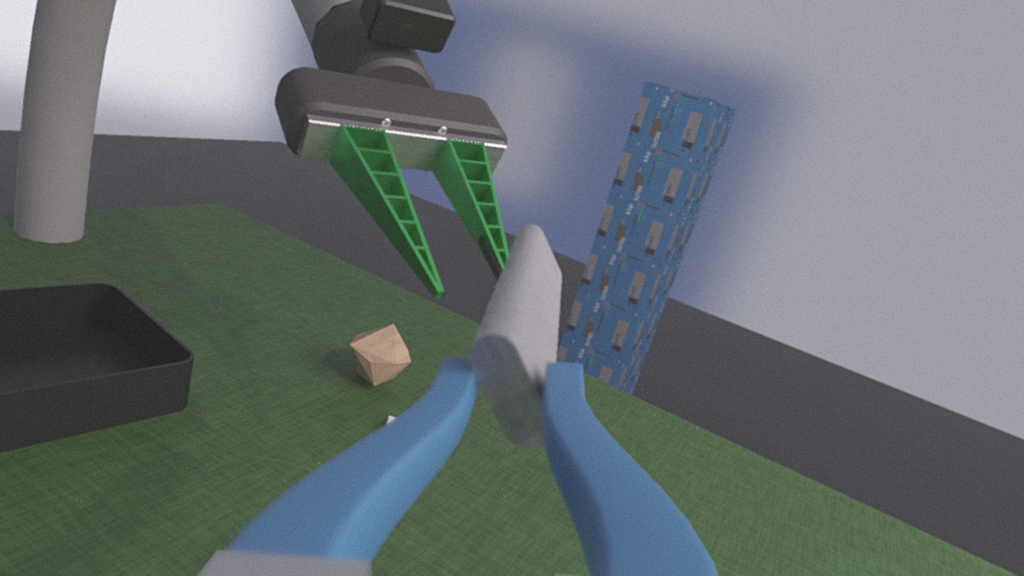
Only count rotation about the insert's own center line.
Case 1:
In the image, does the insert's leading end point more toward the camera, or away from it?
Away
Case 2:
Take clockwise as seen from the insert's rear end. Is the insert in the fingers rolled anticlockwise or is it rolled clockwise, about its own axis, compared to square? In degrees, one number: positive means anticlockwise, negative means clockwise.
25
